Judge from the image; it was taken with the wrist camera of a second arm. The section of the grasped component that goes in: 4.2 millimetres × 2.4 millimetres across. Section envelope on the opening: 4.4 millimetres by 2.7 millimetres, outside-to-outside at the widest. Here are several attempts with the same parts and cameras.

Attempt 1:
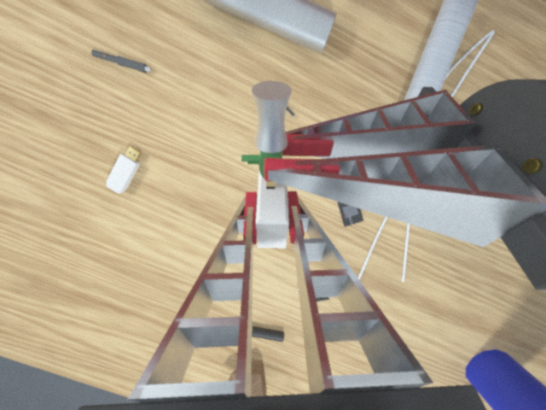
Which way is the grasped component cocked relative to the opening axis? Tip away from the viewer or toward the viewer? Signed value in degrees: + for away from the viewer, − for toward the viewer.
0
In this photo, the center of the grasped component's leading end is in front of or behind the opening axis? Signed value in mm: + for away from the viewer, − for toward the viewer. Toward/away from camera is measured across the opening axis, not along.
0.0
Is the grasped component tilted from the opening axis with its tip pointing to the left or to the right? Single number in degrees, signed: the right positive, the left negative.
0
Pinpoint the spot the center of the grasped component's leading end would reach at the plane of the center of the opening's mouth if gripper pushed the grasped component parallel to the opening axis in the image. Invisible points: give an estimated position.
(270, 186)
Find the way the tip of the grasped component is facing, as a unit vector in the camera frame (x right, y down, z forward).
[-0.02, 0.60, 0.80]
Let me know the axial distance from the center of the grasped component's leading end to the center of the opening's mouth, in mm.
1.5 mm

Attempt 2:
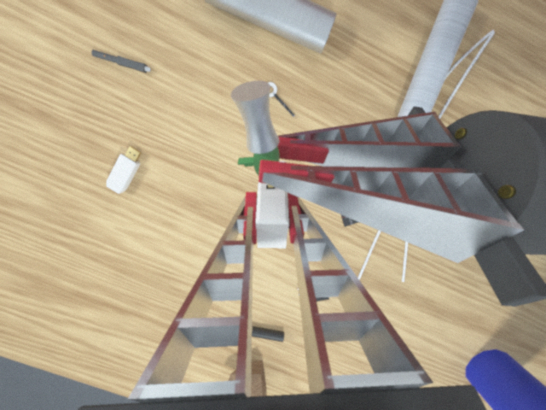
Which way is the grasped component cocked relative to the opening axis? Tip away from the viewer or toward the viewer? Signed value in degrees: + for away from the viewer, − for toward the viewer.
0
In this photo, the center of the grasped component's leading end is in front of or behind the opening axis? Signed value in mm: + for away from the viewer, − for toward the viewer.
-1.1
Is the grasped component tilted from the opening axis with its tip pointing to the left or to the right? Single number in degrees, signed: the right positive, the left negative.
10
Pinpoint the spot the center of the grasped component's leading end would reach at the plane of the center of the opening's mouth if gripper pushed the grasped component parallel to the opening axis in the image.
(272, 188)
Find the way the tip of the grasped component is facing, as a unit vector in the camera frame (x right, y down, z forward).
[0.16, 0.60, 0.79]
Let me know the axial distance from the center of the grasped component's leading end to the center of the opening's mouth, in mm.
2.4 mm

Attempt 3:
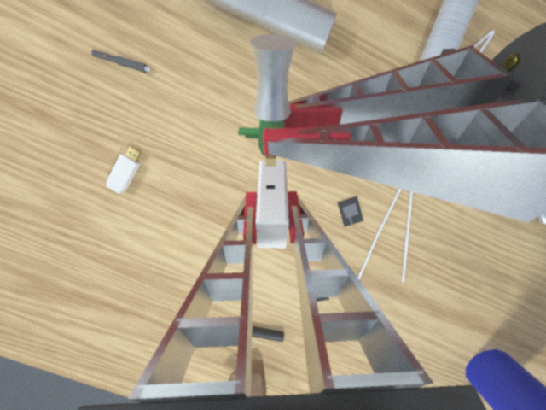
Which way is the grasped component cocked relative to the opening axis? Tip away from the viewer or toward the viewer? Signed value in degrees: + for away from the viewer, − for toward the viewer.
0
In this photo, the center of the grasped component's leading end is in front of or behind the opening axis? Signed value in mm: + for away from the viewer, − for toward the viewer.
0.0
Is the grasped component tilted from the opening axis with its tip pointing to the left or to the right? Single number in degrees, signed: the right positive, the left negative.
-1
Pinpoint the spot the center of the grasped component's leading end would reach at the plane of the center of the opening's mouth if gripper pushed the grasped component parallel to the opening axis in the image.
(270, 186)
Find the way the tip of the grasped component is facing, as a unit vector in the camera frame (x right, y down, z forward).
[-0.02, 0.61, 0.79]
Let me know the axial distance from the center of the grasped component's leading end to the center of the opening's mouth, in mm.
14.3 mm

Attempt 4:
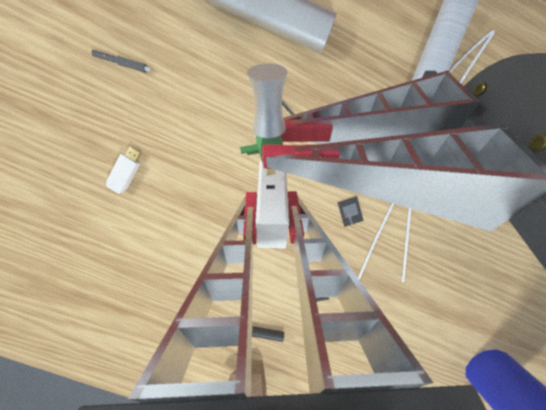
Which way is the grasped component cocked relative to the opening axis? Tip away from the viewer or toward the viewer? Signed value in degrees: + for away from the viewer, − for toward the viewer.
0
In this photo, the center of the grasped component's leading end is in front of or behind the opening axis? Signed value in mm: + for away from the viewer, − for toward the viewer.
3.8
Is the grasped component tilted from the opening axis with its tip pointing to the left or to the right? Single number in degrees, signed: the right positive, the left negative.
2
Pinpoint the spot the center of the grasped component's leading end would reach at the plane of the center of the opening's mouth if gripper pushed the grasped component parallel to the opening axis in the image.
(270, 181)
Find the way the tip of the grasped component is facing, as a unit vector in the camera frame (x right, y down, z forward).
[0.02, 0.60, 0.80]
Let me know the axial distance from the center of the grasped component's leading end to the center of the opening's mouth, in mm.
5.3 mm

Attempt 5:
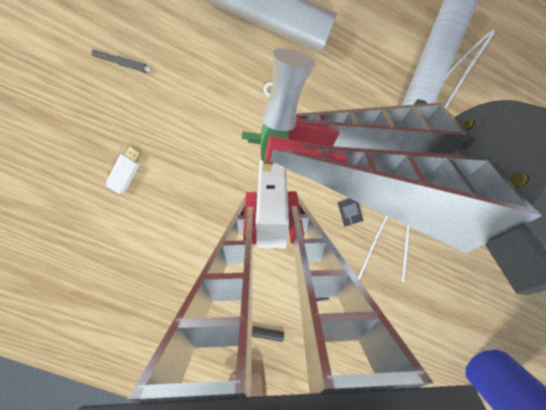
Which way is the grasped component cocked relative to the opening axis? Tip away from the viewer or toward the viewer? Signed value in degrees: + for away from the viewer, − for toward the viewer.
-1
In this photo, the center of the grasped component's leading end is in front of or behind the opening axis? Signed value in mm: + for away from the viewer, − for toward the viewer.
0.0
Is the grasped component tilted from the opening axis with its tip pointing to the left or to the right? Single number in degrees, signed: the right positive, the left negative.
-11
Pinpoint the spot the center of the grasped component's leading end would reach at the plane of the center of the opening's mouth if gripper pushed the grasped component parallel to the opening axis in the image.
(266, 187)
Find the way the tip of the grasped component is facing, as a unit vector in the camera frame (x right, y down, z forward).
[-0.21, 0.60, 0.77]
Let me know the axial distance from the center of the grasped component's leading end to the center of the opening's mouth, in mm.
11.3 mm

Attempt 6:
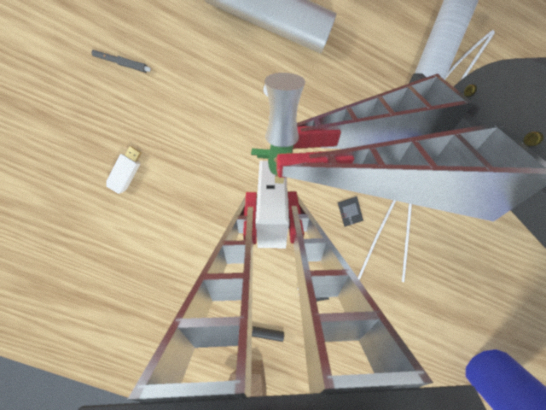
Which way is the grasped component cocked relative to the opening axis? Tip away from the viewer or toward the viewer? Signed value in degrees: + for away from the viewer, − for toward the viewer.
-1
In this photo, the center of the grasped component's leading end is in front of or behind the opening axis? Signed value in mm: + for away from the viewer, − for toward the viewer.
-0.1
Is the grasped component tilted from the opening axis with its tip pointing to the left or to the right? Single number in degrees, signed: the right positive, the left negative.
0
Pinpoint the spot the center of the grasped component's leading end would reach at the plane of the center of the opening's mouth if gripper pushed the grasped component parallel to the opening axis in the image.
(279, 187)
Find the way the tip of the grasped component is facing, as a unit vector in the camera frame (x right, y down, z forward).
[-0.02, 0.62, 0.79]
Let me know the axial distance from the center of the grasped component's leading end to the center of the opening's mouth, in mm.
4.0 mm

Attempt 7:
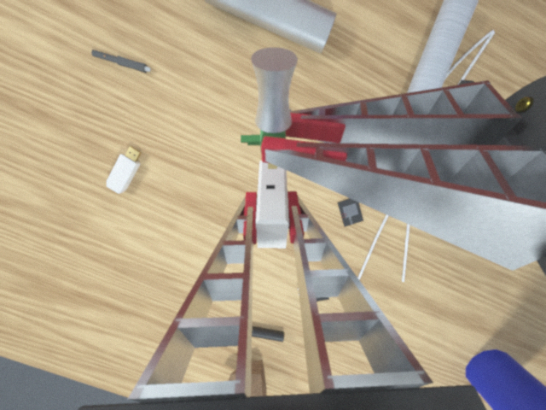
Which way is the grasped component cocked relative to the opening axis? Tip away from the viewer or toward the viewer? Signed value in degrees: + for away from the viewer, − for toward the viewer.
6
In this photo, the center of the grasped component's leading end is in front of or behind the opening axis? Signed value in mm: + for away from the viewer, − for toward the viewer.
1.3
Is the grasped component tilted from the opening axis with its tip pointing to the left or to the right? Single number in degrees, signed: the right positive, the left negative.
0
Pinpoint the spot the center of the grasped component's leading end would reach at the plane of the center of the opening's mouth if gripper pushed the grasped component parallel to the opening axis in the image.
(272, 184)
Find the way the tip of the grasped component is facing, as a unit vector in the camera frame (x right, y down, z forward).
[-0.01, 0.51, 0.86]
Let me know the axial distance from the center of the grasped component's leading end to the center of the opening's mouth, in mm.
11.8 mm

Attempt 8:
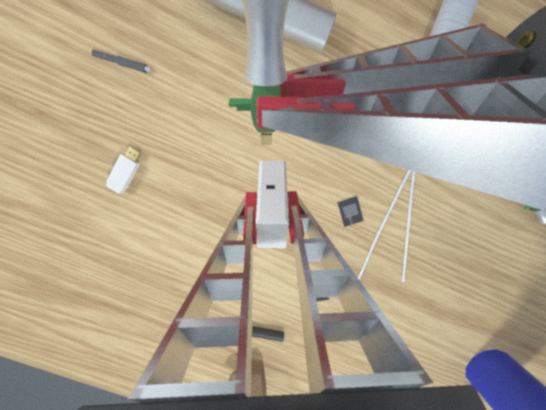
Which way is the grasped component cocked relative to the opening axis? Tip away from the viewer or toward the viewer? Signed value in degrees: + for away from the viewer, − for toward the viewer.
0
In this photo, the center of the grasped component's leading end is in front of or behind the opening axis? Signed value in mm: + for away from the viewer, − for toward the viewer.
-0.4
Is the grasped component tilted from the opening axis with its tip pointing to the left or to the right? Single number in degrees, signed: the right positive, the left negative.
0
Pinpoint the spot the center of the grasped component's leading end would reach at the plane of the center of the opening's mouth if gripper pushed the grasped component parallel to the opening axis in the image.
(266, 187)
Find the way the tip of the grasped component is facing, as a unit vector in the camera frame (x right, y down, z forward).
[-0.02, 0.60, 0.80]
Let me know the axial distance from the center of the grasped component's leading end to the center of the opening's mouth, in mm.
25.8 mm
